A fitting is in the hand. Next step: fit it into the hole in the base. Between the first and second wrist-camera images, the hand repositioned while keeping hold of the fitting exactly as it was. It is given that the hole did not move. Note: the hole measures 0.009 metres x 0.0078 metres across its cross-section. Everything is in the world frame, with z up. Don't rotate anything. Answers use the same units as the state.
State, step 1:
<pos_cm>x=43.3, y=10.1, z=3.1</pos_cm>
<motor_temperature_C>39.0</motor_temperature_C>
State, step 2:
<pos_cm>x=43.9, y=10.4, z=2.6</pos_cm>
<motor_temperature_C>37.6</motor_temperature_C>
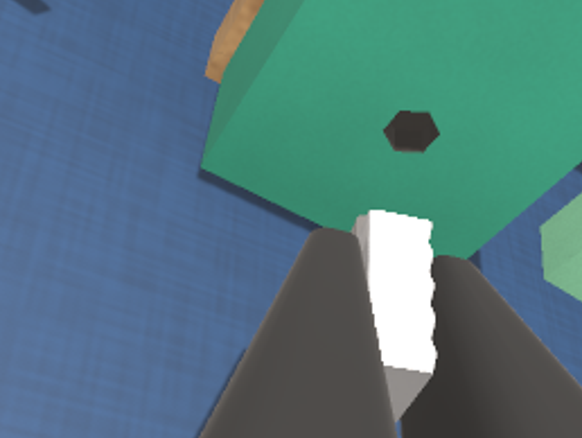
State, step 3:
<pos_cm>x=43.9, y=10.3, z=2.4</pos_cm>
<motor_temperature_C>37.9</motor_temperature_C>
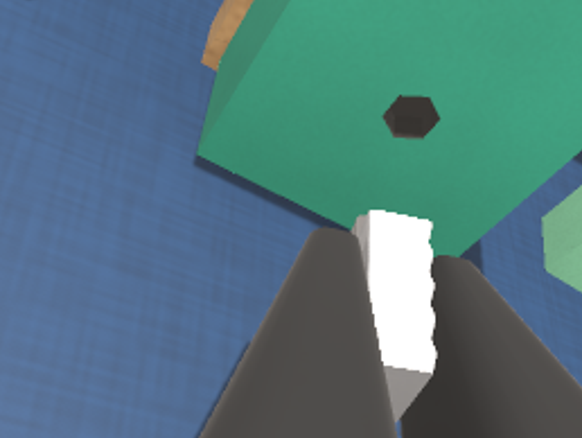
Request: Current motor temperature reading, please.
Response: 37.9 C

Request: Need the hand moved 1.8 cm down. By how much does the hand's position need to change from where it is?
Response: x=0.0, y=0.0, z=-1.8

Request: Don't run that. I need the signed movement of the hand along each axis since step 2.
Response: x=0.0, y=-0.1, z=-0.2

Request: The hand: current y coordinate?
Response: 10.3
